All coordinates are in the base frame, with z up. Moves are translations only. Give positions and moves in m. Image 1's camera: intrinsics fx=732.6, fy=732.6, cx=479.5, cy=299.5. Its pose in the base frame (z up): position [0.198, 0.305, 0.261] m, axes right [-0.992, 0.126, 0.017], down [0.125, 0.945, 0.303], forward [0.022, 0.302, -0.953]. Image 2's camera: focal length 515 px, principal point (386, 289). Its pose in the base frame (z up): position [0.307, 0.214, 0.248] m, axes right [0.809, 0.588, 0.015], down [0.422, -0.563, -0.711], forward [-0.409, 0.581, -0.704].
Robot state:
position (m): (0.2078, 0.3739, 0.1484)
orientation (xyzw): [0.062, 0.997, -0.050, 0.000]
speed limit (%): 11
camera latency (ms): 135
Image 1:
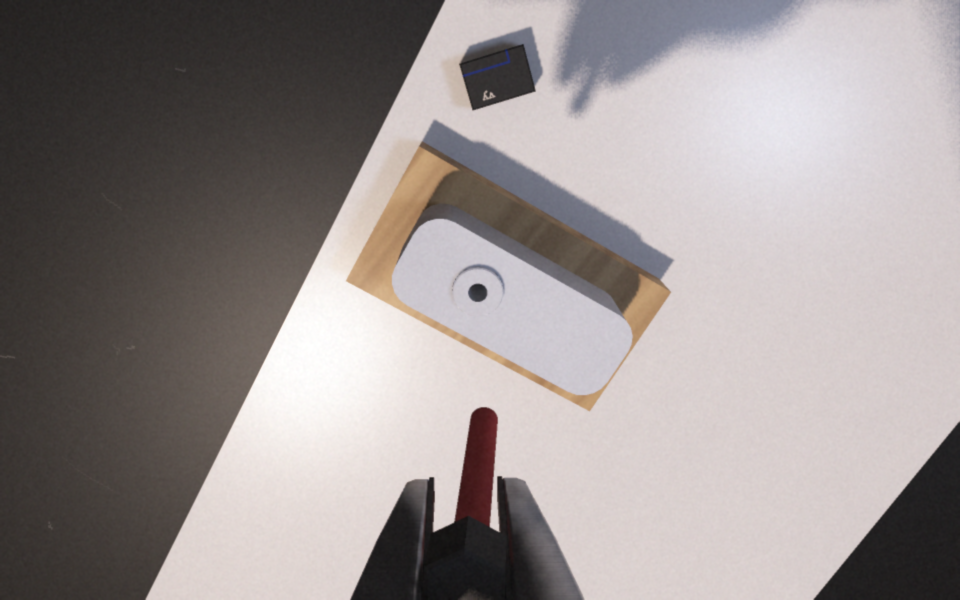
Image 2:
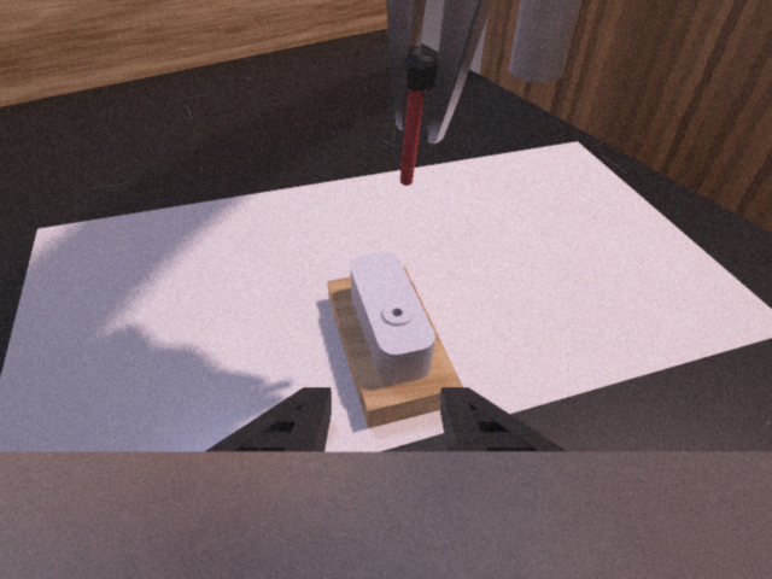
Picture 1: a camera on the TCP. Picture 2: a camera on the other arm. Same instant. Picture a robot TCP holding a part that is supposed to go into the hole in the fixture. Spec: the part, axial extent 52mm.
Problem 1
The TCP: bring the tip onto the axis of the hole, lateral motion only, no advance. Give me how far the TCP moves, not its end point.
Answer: (-0.0001, -0.0024, 0.0000)
